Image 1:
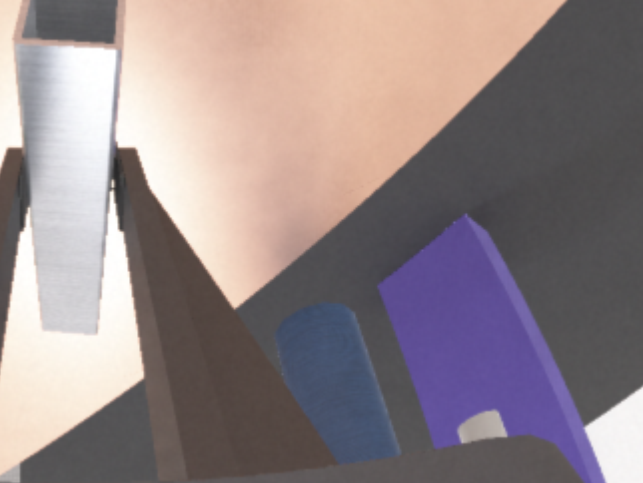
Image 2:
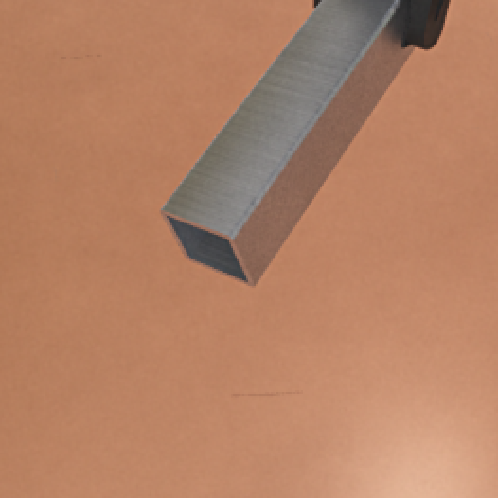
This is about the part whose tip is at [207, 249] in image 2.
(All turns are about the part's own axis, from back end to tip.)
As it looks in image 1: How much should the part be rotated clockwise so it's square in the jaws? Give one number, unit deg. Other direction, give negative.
-5
